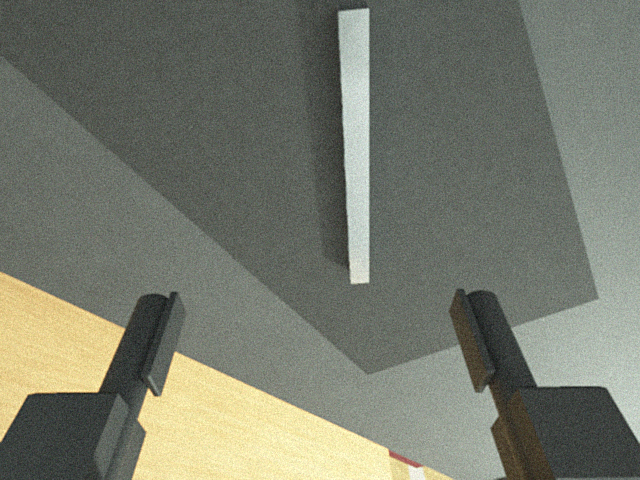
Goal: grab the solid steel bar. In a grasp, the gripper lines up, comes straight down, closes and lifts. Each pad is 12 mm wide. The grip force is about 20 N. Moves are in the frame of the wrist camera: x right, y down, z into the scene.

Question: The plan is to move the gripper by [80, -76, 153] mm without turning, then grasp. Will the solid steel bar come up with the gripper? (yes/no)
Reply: no

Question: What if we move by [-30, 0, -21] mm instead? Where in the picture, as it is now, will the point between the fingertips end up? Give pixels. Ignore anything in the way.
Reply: [213, 312]

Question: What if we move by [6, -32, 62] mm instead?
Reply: [330, 218]

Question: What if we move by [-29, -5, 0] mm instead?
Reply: [234, 287]

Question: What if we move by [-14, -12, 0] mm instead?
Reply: [275, 267]

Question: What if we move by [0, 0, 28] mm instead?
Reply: [317, 290]

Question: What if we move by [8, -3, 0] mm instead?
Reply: [341, 293]

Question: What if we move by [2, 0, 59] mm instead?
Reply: [322, 281]

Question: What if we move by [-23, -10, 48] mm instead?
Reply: [268, 262]
